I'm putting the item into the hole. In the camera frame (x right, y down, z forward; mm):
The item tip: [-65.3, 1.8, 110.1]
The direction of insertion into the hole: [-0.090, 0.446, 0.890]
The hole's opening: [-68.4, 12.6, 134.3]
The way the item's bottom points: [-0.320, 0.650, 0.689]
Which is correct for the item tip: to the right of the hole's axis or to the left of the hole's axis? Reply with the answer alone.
Right
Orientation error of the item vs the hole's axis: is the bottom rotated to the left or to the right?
Left
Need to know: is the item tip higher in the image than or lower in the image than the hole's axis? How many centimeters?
0.1 cm lower
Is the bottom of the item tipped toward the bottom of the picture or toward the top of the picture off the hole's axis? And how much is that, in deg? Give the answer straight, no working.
15.8° down
